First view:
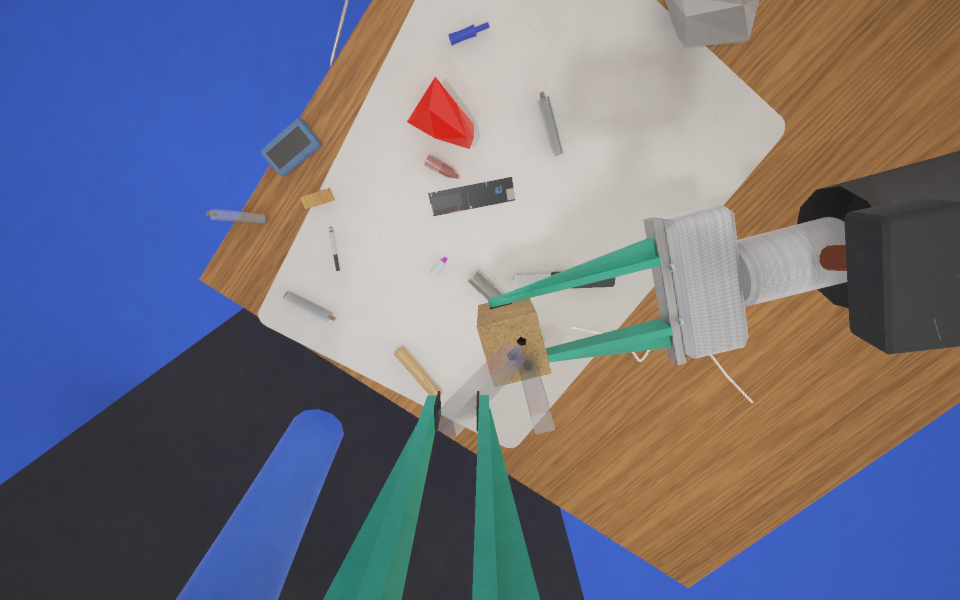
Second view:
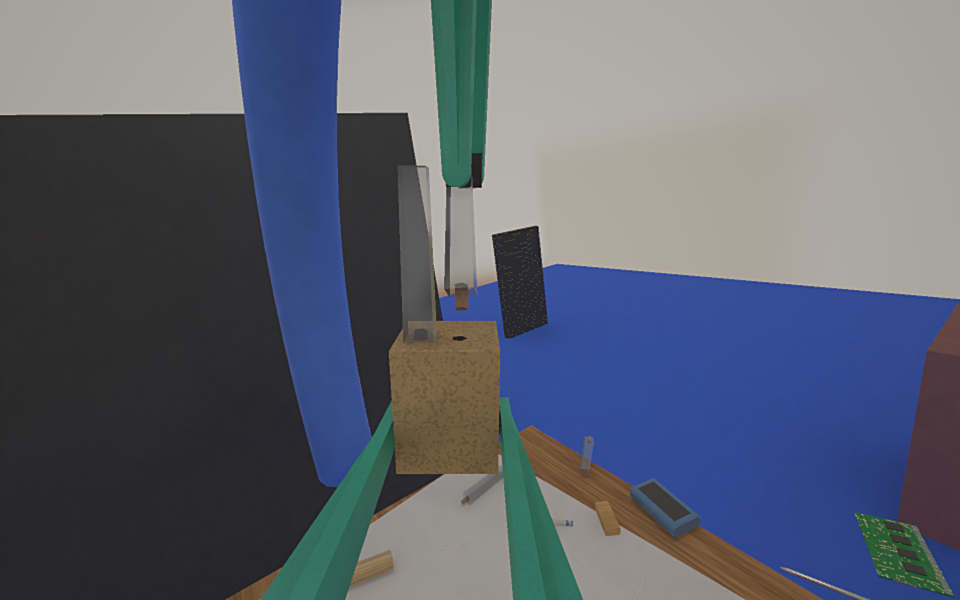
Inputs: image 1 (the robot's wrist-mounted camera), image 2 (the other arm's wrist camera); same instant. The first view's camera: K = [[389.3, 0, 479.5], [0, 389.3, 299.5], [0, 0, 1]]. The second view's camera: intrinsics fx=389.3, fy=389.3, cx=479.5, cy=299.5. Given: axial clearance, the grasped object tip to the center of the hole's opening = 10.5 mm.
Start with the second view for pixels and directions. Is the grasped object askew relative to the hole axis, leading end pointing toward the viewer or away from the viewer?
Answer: Toward
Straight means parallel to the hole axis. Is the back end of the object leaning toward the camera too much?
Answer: No
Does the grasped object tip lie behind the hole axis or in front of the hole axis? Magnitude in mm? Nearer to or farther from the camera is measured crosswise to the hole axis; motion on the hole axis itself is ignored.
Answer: Behind, 2.0 mm
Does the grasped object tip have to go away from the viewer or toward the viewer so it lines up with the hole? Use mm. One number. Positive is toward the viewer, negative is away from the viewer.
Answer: 2.0
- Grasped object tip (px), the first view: [519, 348]
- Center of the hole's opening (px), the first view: [521, 341]
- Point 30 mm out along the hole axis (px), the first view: [527, 363]
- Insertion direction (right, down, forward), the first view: [0.01, -0.24, 0.97]
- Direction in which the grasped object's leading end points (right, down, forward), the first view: [0.52, -0.37, 0.77]
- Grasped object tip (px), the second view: [461, 308]
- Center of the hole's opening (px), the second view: [459, 338]
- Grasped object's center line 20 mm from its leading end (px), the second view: [460, 258]
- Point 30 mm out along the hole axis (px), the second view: [458, 255]
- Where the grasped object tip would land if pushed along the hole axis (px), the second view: [461, 336]
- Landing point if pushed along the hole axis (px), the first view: [517, 341]
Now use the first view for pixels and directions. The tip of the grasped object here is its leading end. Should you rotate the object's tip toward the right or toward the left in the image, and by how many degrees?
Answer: Toward the left, 32°
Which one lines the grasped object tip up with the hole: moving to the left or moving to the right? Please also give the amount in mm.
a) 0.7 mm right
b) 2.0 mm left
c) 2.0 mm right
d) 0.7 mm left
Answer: c
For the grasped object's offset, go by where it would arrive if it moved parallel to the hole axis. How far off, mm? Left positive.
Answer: 2.0 mm
